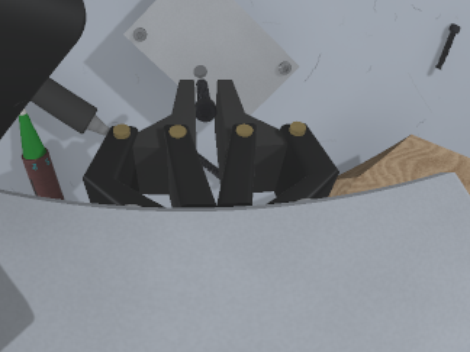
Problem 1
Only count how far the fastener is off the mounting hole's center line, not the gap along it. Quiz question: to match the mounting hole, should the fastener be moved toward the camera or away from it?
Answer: Toward it
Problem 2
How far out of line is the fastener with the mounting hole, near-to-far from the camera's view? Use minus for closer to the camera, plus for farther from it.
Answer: +1.6 mm
